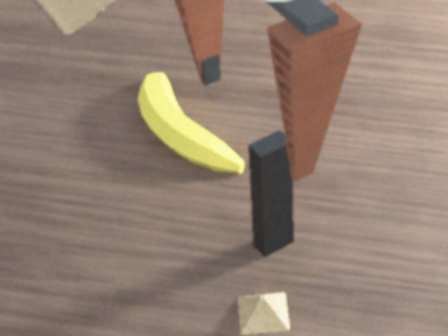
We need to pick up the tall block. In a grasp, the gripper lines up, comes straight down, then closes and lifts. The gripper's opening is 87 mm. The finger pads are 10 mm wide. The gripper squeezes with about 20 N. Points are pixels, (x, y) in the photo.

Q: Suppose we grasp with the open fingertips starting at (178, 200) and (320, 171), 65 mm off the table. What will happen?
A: A finger catches its edge, and pushes it aside.
